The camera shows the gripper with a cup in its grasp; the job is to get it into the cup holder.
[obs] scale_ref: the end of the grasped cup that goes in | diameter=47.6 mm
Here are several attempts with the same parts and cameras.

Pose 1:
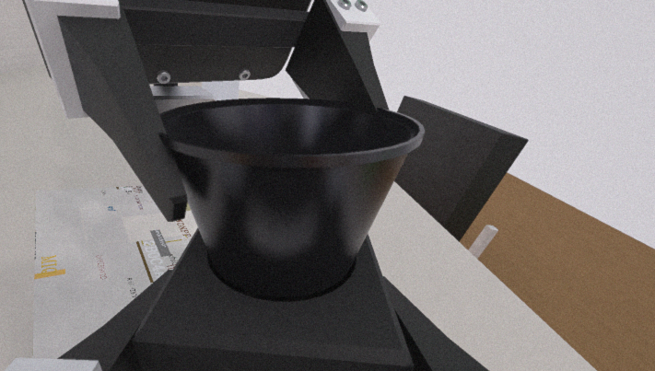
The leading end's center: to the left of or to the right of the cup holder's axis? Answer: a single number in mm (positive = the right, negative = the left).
0.0
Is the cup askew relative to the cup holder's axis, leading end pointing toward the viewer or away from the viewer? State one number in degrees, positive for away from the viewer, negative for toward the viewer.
0
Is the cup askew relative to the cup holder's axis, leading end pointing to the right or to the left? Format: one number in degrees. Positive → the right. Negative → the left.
0
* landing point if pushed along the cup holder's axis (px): (281, 247)
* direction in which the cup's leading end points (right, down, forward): [-0.01, 0.87, 0.49]

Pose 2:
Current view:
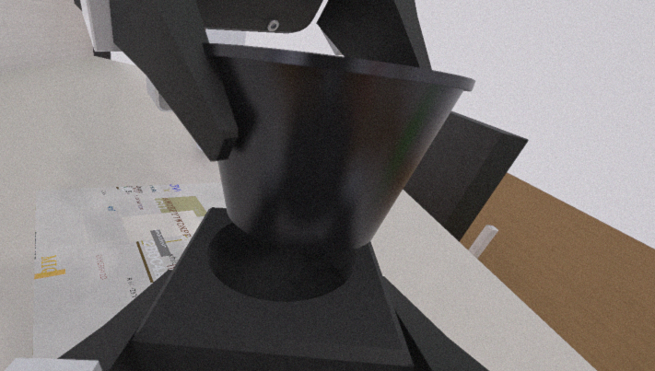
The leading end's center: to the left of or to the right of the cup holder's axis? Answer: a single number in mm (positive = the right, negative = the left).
+5.7
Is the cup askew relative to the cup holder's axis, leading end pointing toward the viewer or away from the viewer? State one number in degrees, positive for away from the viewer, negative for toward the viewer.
-4
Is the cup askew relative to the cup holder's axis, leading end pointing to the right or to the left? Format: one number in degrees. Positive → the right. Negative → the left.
-6
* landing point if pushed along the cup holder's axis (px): (298, 245)
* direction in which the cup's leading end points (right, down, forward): [-0.12, 0.89, 0.43]

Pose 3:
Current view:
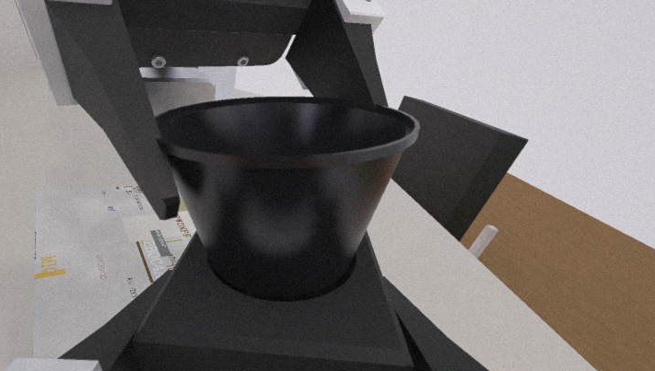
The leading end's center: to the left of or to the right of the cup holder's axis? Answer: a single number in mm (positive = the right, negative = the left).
-0.4
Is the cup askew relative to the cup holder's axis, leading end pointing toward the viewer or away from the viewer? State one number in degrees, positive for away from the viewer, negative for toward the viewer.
+1
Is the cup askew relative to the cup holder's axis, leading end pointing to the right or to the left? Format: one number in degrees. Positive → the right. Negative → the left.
+1
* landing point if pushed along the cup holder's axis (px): (280, 247)
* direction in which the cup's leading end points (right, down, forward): [0.01, 0.86, 0.50]

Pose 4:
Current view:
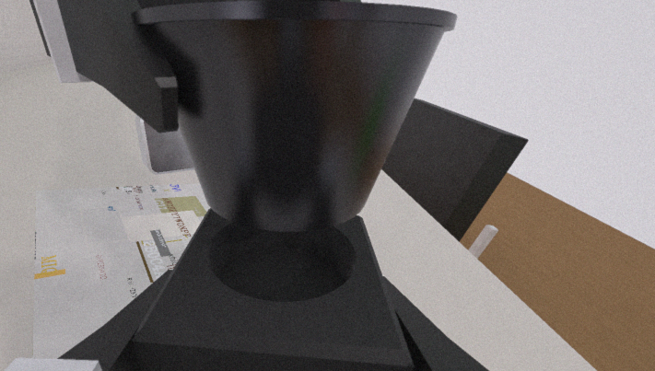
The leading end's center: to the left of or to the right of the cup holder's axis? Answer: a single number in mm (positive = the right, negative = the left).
+0.5
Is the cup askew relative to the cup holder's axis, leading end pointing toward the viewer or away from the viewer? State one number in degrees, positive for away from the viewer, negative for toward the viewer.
0
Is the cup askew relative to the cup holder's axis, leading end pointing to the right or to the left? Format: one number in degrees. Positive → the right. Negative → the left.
0
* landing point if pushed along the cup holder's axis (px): (282, 248)
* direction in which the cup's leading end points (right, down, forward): [-0.01, 0.87, 0.49]

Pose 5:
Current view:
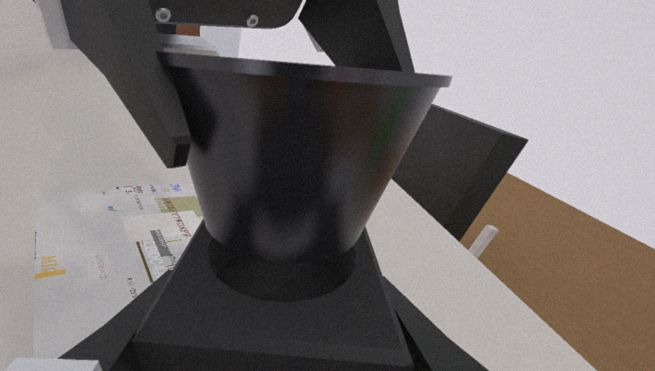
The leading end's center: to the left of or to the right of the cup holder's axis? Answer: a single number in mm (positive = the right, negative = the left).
-0.1
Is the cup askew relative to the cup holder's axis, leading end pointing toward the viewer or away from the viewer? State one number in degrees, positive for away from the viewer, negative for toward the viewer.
-2
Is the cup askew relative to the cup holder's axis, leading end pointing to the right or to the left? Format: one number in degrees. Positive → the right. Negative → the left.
-3
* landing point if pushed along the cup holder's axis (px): (280, 251)
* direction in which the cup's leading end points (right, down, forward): [-0.07, 0.88, 0.46]

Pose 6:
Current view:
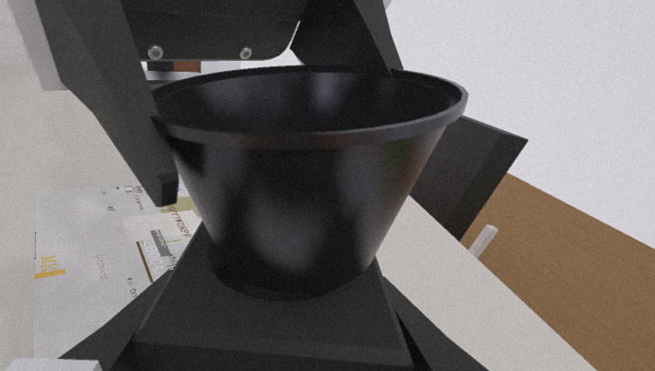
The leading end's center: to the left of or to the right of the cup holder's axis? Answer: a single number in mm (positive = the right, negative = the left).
+4.4
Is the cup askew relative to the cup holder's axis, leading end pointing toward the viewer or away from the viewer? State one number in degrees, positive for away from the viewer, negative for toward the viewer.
+5
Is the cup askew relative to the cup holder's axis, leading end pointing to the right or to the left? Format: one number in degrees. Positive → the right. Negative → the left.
+3
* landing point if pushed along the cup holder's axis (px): (294, 258)
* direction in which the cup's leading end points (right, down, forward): [0.04, 0.83, 0.56]

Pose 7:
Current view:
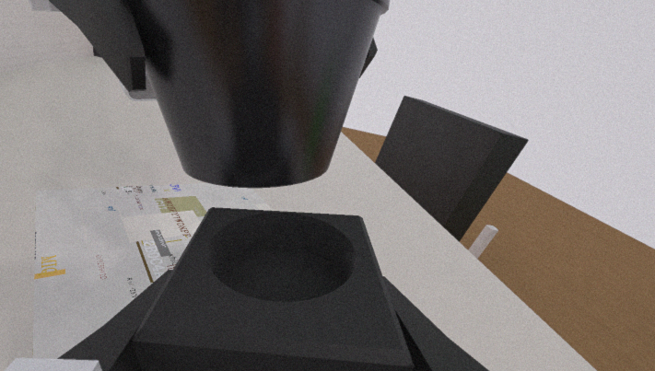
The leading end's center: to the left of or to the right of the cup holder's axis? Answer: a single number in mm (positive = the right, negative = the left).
-8.7
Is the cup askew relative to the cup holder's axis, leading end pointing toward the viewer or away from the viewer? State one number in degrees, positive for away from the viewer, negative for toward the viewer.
-2
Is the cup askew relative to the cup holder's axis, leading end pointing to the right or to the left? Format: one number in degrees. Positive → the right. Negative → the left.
0
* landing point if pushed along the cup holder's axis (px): (257, 229)
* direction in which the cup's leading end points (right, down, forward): [-0.01, 0.89, 0.46]

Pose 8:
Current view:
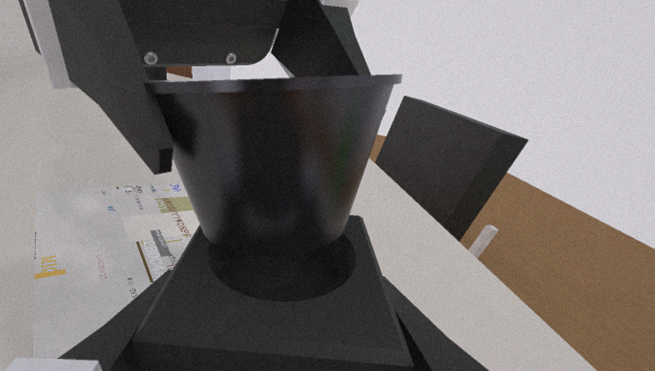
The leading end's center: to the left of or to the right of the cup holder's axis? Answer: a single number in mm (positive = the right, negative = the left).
-2.9
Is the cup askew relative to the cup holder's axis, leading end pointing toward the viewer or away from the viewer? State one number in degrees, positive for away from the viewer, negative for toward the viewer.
-5
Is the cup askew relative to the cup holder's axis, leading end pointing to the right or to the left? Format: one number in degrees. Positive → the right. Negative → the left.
+3
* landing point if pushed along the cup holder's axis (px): (273, 241)
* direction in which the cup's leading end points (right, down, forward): [0.03, 0.91, 0.42]
